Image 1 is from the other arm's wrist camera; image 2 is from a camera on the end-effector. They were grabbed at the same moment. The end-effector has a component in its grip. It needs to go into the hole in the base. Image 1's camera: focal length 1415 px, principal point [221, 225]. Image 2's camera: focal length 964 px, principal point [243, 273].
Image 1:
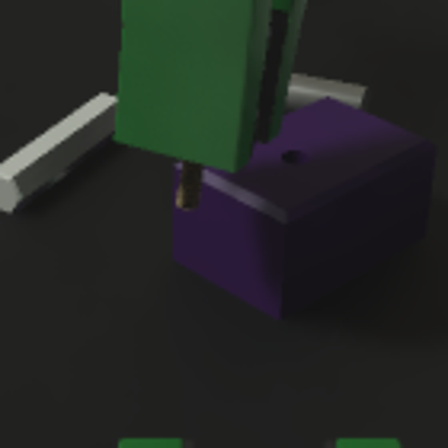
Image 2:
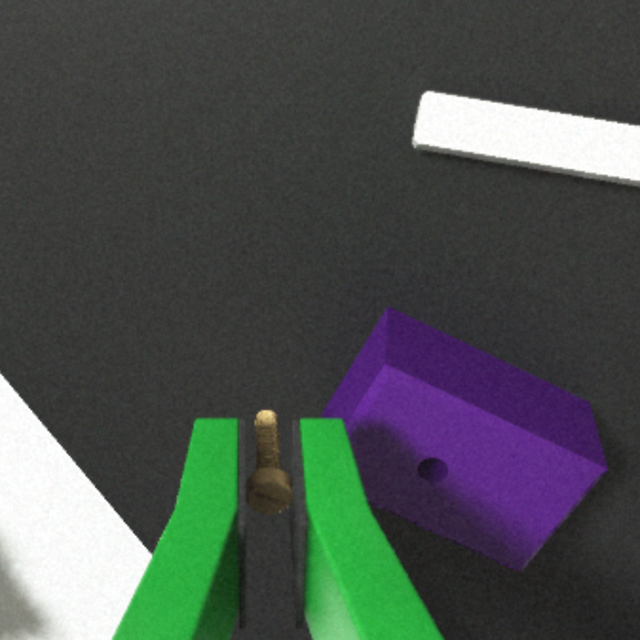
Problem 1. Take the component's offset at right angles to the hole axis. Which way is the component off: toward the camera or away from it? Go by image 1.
Toward the camera, 25.2 mm.
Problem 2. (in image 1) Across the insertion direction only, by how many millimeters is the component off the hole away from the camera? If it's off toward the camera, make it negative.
-25.2 mm
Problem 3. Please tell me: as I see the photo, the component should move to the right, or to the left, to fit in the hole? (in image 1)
To the right
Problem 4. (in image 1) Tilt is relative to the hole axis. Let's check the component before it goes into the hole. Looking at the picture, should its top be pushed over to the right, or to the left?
Left
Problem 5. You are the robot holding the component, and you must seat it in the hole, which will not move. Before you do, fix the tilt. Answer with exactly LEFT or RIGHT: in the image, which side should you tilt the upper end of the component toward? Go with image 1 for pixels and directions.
LEFT
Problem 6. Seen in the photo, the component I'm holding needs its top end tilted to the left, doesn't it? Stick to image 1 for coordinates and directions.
Yes
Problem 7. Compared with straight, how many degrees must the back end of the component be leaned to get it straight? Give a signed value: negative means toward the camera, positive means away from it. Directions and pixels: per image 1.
-8°
